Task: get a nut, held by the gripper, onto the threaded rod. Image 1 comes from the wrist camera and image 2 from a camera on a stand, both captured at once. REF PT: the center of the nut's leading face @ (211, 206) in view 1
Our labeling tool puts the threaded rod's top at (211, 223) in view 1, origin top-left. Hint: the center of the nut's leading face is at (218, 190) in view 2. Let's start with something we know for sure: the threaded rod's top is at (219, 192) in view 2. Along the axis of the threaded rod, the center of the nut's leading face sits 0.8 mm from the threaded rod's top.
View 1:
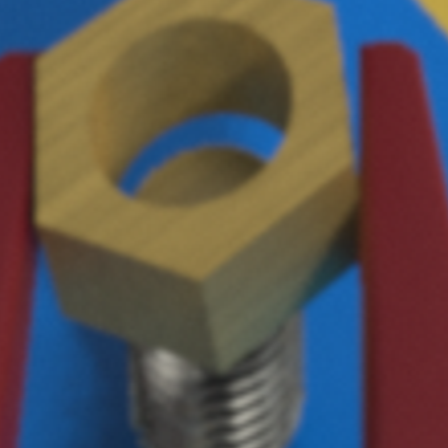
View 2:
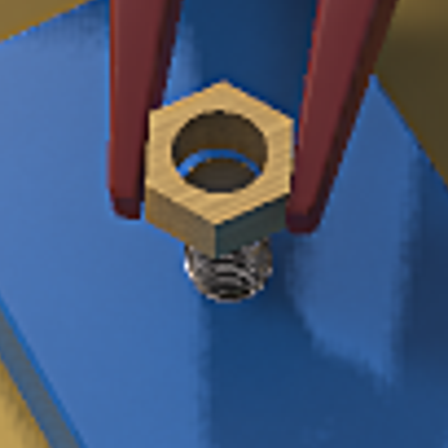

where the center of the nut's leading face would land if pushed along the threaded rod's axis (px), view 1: (211, 217)
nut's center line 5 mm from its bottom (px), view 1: (196, 135)
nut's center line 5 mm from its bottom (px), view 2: (219, 162)
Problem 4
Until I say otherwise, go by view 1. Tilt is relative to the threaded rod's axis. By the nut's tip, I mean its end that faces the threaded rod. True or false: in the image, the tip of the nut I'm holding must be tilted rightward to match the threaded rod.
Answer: False
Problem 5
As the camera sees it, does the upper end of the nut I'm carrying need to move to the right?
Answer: Yes
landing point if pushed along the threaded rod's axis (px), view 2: (218, 194)
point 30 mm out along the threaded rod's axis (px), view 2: (192, 10)
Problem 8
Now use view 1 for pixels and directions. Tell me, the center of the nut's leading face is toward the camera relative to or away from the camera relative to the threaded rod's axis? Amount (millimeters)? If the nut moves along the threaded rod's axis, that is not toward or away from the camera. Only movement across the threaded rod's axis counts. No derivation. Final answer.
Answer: 0 mm
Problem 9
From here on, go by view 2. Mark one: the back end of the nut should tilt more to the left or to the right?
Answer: left
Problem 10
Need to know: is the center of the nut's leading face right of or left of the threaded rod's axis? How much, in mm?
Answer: 0 mm
